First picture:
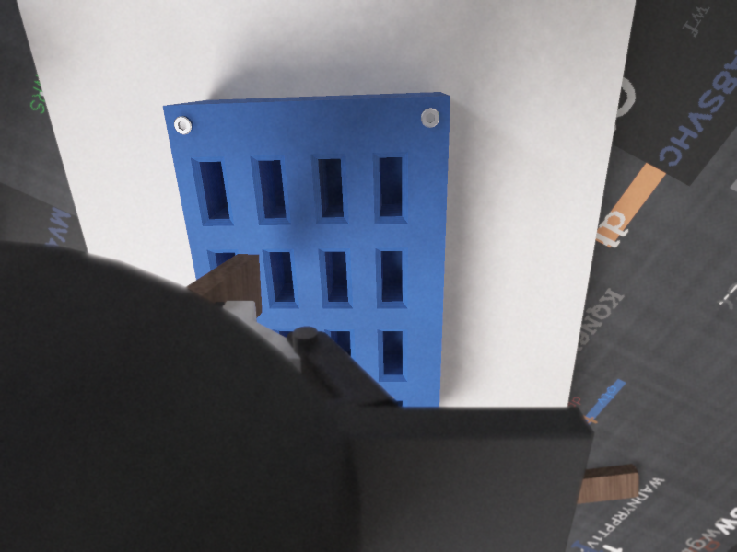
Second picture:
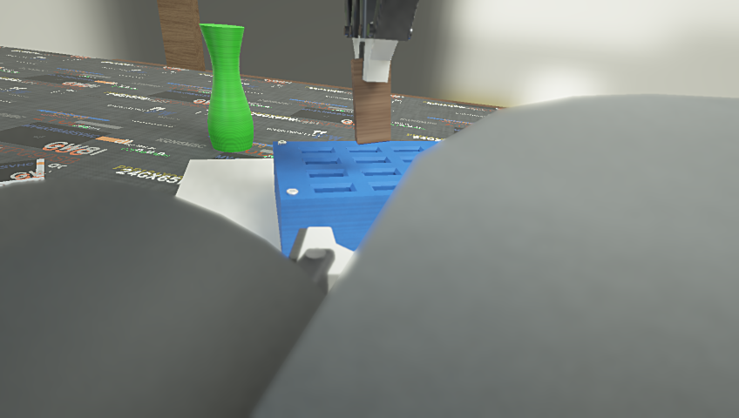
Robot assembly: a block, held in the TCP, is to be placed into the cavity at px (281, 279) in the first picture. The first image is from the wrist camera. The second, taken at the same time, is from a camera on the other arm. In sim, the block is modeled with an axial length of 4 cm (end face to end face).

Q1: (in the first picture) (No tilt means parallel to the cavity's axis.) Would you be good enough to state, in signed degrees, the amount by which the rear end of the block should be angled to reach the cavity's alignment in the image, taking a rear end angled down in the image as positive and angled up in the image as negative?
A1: +7°
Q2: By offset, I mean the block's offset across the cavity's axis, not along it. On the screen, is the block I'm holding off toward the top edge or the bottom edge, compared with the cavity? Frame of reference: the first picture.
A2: top
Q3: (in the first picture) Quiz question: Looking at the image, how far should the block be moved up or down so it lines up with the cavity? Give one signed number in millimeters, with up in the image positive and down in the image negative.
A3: -6.9 mm
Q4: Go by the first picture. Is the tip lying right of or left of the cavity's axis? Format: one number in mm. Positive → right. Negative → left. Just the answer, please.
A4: -4.0
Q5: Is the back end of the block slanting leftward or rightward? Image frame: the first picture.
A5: It slants leftward.
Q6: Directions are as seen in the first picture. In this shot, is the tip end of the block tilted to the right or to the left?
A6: It's tilted to the right.
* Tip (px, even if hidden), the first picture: (251, 282)
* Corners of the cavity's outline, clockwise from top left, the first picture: (267, 254), (288, 253), (293, 304), (274, 304)
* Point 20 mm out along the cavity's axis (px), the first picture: (265, 307)
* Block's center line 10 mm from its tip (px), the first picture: (238, 293)
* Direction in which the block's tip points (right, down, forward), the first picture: [0.11, -0.28, 0.95]
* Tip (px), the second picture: (372, 141)
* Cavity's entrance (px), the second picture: (380, 171)
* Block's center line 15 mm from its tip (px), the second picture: (372, 112)
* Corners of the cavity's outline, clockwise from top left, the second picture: (363, 169), (394, 168), (398, 173), (366, 174)
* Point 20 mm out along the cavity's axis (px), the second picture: (384, 136)
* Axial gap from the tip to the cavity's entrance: 18.3 mm
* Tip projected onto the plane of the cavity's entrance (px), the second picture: (370, 174)
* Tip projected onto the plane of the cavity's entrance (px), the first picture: (267, 259)
